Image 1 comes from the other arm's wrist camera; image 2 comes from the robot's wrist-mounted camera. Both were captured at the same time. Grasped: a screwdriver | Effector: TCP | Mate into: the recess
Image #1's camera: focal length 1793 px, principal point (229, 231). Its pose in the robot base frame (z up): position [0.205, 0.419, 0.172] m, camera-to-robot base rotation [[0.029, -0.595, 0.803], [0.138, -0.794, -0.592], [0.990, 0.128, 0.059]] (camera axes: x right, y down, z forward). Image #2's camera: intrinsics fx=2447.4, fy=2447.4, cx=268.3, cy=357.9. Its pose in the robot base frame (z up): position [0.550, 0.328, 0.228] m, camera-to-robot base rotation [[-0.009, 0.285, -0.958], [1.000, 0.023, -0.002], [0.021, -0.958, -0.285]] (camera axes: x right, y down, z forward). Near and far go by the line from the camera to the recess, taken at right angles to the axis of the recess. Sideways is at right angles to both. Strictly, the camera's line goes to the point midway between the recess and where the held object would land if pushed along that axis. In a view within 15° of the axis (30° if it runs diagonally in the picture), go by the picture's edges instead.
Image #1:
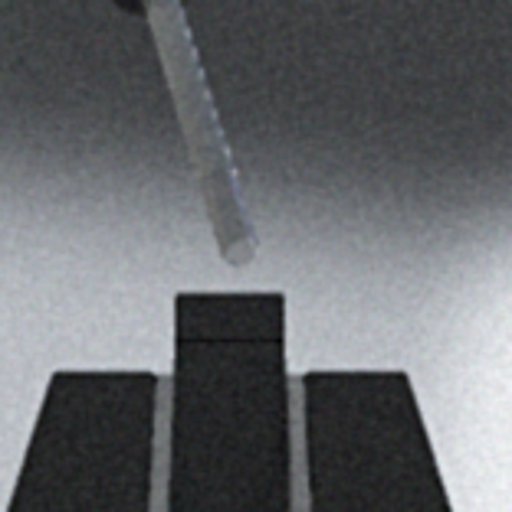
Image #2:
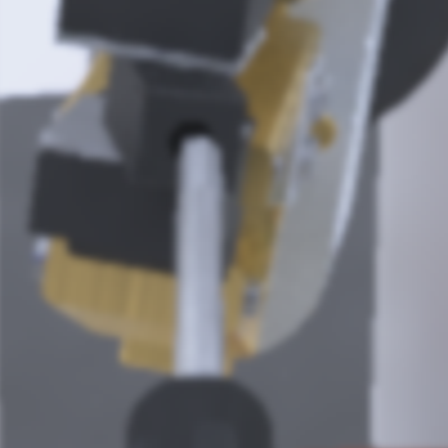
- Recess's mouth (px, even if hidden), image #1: (229, 325)
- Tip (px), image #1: (241, 253)
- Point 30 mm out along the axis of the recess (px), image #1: (229, 89)
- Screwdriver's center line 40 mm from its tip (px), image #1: (165, 14)
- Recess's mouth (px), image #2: (190, 141)
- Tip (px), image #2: (199, 155)
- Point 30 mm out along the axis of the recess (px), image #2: (246, 235)
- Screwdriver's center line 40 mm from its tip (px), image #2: (199, 383)
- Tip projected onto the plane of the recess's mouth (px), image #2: (184, 129)
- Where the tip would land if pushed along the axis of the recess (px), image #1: (242, 331)
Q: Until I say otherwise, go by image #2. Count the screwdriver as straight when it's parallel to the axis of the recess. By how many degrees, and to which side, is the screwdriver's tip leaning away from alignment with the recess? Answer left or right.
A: 13 degrees, right
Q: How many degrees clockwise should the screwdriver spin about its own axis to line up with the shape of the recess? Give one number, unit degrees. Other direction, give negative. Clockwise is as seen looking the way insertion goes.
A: 20
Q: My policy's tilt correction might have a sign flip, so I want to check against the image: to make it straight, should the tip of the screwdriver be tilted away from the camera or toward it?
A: The tip should be tilted away from the camera.
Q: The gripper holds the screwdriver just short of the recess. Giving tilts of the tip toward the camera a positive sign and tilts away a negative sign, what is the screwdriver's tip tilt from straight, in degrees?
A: +5°
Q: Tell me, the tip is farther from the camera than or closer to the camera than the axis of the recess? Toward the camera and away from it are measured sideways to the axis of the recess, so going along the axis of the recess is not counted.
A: Closer
